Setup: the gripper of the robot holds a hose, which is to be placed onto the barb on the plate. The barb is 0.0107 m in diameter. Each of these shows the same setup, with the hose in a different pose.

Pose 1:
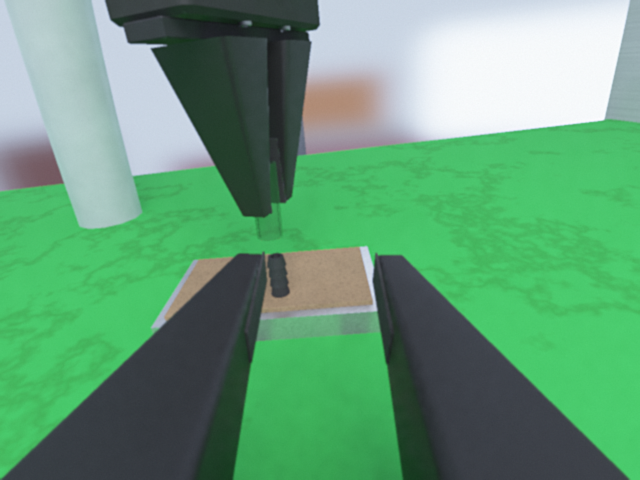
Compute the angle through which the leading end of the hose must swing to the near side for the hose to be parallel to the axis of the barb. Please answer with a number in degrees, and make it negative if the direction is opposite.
-3
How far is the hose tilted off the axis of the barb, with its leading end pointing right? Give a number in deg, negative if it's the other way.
-2

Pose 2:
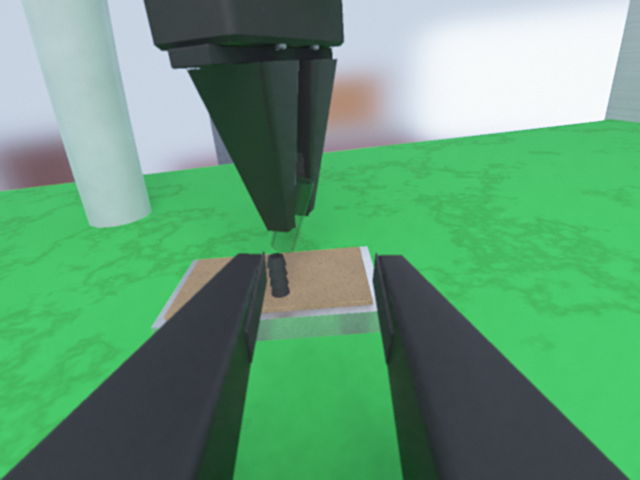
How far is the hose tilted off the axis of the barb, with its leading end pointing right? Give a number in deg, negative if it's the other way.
-21

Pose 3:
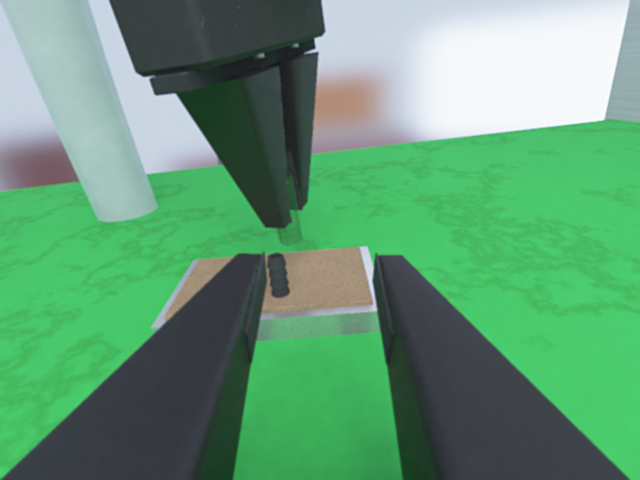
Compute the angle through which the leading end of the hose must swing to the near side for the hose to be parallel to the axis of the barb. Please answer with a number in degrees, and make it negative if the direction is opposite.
7
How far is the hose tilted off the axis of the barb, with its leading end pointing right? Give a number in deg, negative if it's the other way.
3

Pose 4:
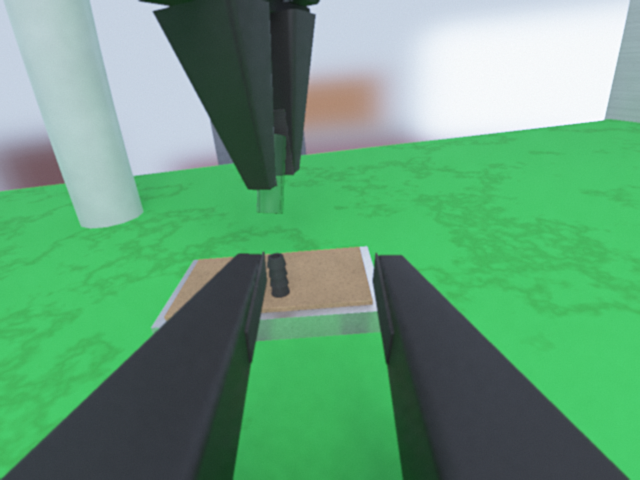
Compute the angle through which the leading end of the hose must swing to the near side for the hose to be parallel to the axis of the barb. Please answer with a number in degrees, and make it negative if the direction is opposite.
-18
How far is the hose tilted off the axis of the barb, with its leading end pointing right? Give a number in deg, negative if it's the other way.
-10
